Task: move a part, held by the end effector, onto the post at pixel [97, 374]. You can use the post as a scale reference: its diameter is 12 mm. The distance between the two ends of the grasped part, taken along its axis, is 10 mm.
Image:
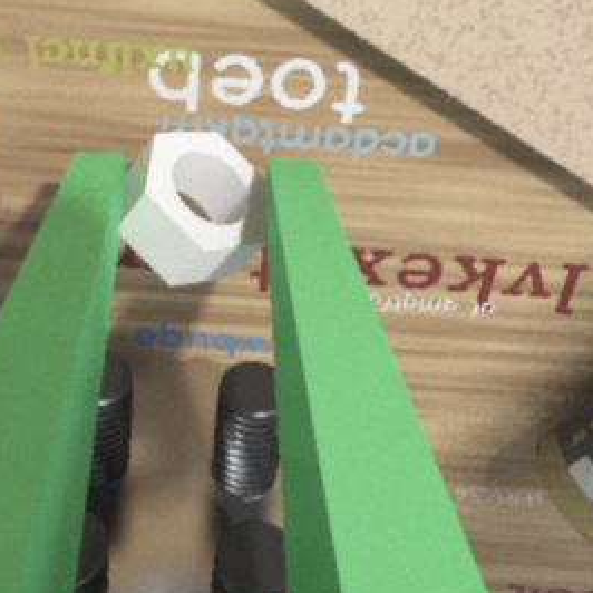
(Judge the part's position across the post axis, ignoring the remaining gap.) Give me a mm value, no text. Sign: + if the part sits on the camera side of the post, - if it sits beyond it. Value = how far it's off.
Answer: -2.6

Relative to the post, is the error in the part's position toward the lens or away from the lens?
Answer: Away from the lens

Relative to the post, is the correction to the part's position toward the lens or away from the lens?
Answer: Toward the lens

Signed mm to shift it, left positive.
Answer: 11.9 mm

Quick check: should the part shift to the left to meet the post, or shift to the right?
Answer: It should shift to the left.

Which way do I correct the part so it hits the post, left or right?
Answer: left

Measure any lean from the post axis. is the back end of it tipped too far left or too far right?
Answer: right

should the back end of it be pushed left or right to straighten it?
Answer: left

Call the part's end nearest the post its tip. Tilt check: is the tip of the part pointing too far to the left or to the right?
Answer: left

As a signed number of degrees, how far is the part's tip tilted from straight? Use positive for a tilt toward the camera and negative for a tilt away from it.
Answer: -16.6°

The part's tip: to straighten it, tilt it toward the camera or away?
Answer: Toward, by 16.6°.
